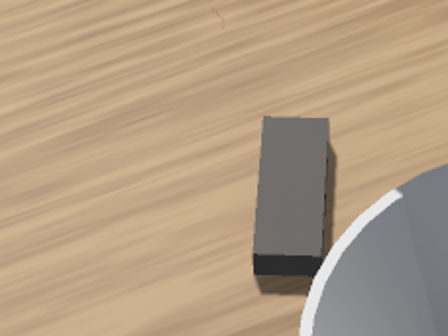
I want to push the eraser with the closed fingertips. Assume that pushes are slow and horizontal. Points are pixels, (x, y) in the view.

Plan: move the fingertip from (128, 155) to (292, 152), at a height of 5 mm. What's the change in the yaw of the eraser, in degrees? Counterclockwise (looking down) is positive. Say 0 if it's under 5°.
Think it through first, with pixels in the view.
In the view, it goes mostly right.
The center of mass is at (291, 195).
The push's line passes above the center of mass.
Pushing right, above the center of mass, turns it clockwise.
Answer: -34
